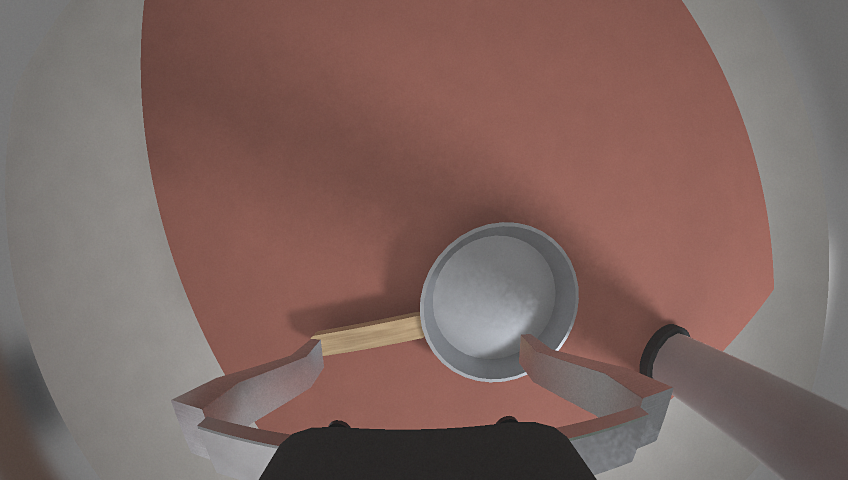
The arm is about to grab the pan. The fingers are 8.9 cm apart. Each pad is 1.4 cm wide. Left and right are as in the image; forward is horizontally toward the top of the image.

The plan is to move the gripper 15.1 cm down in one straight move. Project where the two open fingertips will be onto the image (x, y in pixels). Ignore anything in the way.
[371, 287] and [467, 285]

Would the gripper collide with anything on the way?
No.
